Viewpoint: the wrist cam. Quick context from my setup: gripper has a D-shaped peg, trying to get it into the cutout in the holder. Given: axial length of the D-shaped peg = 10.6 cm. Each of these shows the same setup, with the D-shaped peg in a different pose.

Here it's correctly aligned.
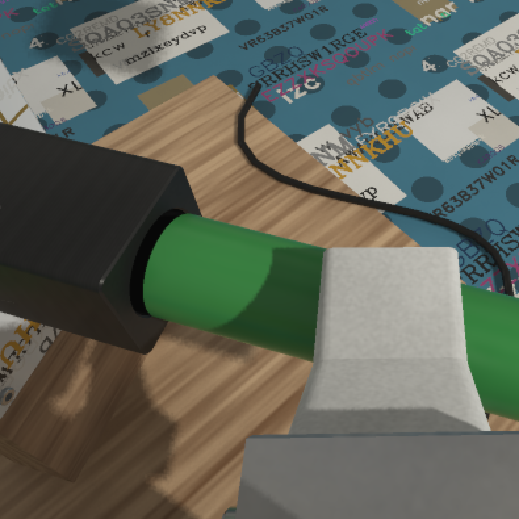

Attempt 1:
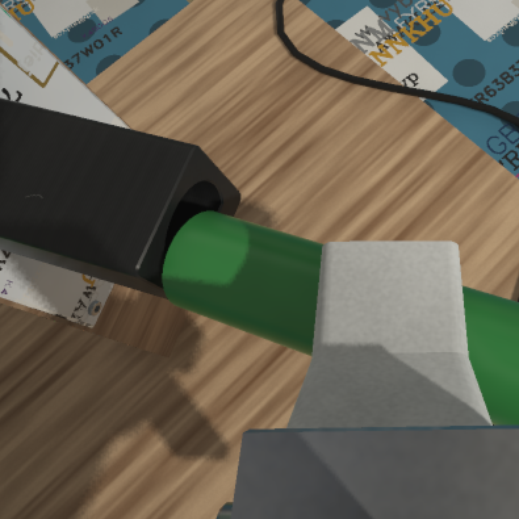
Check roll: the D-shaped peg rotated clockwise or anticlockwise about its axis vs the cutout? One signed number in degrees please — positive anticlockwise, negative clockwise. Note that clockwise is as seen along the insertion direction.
-3.1

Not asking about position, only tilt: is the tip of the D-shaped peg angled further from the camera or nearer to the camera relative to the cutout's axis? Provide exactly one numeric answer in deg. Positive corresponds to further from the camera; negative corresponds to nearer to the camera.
+8.8

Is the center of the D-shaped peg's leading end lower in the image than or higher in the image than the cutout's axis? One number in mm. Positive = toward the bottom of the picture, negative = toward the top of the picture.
+5.3

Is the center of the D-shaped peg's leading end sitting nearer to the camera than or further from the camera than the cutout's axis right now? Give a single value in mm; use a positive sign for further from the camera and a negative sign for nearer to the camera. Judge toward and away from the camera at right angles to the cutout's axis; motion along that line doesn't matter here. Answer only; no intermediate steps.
-1.5
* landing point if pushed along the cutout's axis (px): [183, 254]
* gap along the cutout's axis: 3.4 mm

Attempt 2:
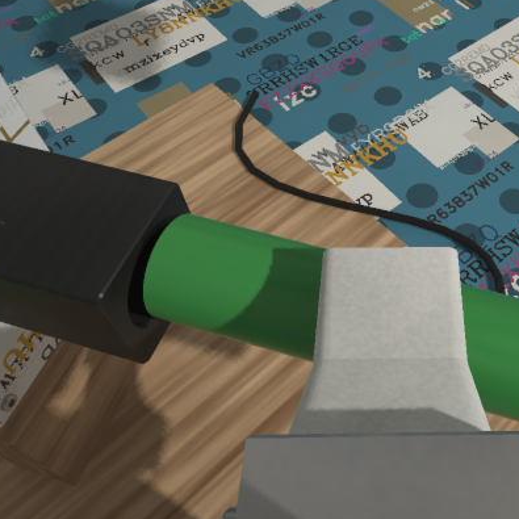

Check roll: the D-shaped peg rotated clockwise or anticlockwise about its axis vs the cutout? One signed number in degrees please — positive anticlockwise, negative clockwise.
0.0

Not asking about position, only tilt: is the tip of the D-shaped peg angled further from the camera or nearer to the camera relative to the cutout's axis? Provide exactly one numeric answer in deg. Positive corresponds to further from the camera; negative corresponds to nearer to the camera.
-0.1

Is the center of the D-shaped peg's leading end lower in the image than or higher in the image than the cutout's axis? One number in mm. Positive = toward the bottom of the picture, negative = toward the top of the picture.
-2.4

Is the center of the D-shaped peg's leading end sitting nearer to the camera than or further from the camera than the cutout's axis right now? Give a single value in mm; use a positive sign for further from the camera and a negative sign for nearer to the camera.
-5.3
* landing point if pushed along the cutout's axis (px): [153, 259]
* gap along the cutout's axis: 4.6 mm

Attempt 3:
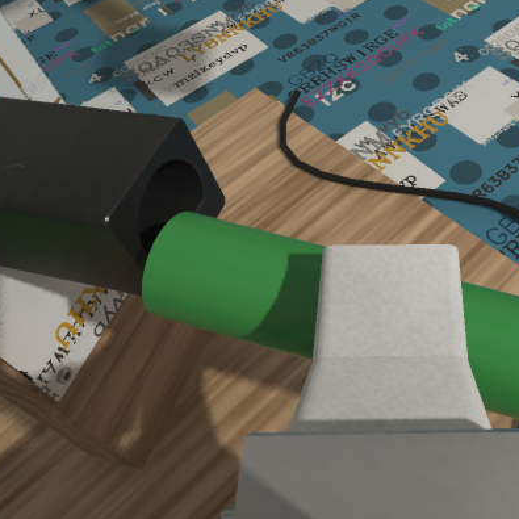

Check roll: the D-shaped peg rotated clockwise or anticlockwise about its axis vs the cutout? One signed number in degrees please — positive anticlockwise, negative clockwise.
+13.0

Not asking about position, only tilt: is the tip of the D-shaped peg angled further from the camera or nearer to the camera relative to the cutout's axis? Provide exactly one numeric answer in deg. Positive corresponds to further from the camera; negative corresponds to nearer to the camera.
-7.4

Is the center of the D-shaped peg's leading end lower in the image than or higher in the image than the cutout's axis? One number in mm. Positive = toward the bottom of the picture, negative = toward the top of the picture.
+9.6

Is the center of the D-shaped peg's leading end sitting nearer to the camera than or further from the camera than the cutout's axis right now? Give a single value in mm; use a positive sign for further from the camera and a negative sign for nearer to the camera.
-4.9
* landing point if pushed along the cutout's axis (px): [146, 257]
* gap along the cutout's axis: 6.0 mm

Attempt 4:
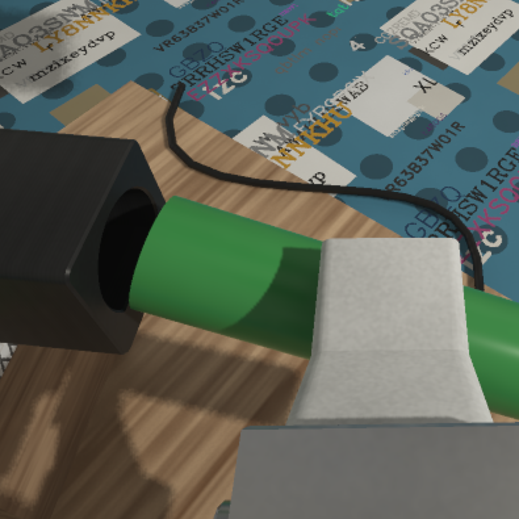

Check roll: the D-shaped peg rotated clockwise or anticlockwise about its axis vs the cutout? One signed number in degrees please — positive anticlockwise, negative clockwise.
+2.4

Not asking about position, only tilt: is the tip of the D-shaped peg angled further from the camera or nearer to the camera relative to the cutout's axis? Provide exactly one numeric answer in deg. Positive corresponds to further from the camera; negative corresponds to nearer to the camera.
-12.0

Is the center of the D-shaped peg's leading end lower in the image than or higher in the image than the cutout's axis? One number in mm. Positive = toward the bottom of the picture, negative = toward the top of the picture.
+0.1

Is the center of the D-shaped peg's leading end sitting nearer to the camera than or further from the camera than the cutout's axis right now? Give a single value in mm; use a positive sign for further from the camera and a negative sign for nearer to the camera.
-0.2
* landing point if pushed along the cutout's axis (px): [131, 249]
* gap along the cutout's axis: 4.1 mm

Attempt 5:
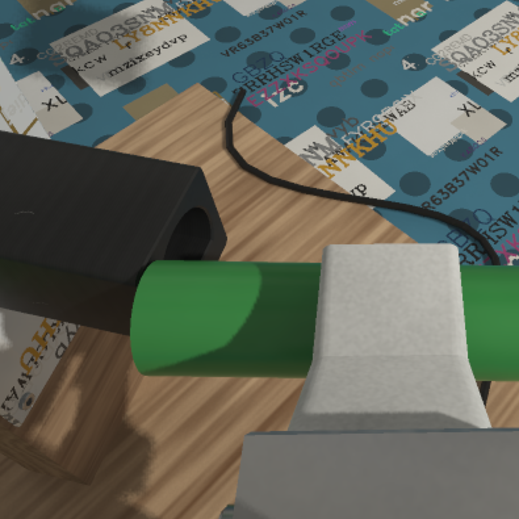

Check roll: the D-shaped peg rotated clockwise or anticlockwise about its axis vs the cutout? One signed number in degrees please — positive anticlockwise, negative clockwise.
+18.0

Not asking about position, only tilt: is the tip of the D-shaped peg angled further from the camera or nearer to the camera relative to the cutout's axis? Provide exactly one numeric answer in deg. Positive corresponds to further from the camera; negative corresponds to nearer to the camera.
-4.5

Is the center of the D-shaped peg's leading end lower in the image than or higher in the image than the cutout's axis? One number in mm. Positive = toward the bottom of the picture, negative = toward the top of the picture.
+11.5

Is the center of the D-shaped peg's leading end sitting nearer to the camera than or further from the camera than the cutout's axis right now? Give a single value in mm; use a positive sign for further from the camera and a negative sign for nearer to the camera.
-12.7
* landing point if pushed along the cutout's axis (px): [140, 313]
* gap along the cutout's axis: 2.7 mm

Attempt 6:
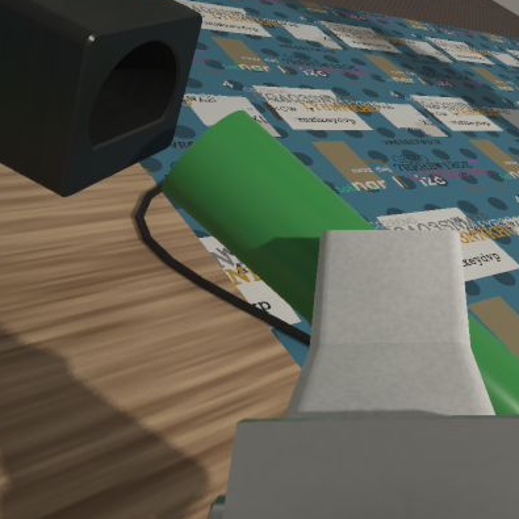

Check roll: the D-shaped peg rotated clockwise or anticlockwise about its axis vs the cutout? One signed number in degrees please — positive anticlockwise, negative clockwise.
-2.4

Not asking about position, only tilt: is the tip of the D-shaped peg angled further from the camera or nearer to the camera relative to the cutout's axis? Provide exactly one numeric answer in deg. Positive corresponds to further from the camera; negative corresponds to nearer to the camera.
-8.3

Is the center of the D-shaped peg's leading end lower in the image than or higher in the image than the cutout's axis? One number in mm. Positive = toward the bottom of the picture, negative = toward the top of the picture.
+2.4

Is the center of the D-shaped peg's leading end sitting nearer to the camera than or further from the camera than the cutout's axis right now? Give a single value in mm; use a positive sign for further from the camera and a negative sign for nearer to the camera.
+9.6
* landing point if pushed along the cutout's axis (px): [157, 127]
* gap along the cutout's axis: 9.6 mm

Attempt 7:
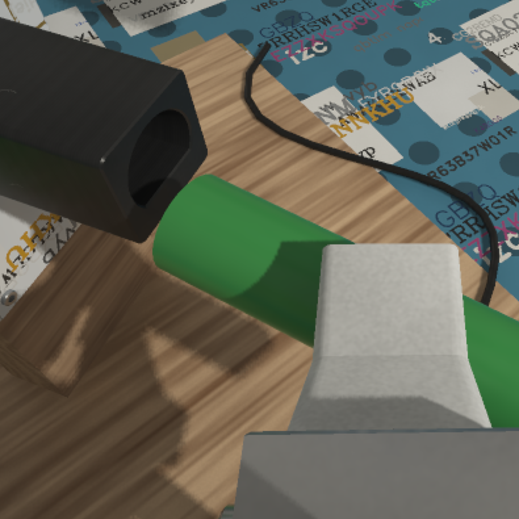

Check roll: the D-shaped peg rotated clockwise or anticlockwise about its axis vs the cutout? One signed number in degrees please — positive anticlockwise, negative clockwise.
-15.0

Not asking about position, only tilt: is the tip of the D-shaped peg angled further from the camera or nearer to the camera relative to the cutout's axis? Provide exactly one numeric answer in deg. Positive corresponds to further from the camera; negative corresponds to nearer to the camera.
+0.2

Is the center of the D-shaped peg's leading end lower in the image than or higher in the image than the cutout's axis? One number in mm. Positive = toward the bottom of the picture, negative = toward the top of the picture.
+9.8

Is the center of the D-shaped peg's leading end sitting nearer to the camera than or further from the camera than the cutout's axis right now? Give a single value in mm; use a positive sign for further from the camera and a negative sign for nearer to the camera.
-5.9
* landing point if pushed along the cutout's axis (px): [127, 201]
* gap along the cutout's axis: 13.1 mm
